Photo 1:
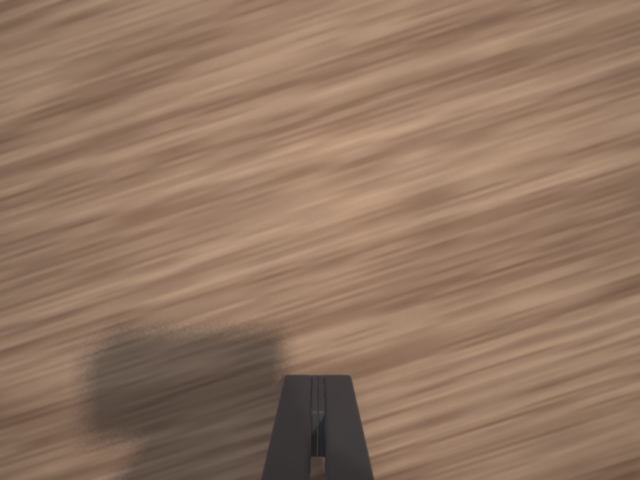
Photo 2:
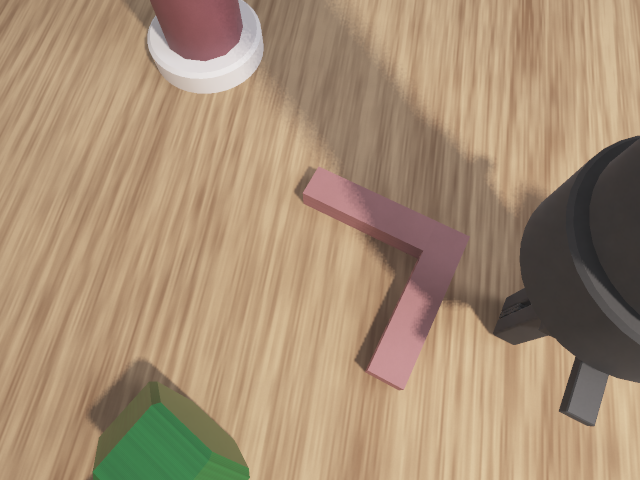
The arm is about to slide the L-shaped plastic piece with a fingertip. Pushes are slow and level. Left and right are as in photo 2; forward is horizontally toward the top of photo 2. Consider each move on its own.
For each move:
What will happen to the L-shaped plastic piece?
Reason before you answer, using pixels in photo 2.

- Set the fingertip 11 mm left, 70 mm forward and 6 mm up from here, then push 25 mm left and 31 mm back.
Center of mass: (394, 259)
Path: (483, 216) to (451, 259)
Looking along the push, its line passes 29 mm left of the center of mass.
Pushing on the left turns it clockwise.
Answer: It slides, and turns clockwise by about 20° (seen from above).

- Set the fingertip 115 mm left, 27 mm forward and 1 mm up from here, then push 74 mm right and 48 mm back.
Center of mass: (394, 259)
Path: (332, 279) to (451, 354)
Looking along the push, its line passes 33 mm right of the center of mass.
Pushing on the right turns it counterclockwise.
Answer: It slides, and turns counterclockwise by about 25° (seen from above).

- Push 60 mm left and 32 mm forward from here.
Center of mass: (394, 259)
Path: (511, 320) to (414, 273)
Looking along the push, its line passes 1 mm left of the center of mass.
That leaves almost no lever to turn it.
Answer: It slides along with almost no turn.

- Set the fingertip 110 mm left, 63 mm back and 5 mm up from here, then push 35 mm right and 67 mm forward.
Center of mass: (394, 259)
Path: (341, 427) to (395, 312)
Looking along the push, its line passes 15 mm right of the center of mass.
Pushing on the right turns it counterclockwise.
Answer: It slides, and turns counterclockwise by about 10° (seen from above).

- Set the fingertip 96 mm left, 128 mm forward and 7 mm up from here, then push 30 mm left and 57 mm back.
Center of mass: (394, 259)
Path: (357, 143) to (315, 215)
Looking along the push, its line passes 61 mm right of the center of mass.
Pushing on the right turns it counterclockwise.
Answer: It slides, and turns counterclockwise by about 30° (seen from above).

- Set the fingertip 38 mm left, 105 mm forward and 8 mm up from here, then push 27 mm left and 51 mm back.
Center of mass: (394, 259)
Path: (440, 169) to (407, 237)
Looking along the push, its line passes 1 mm left of the center of mass.
That leaves almost no lever to turn it.
Answer: It slides along with almost no turn.
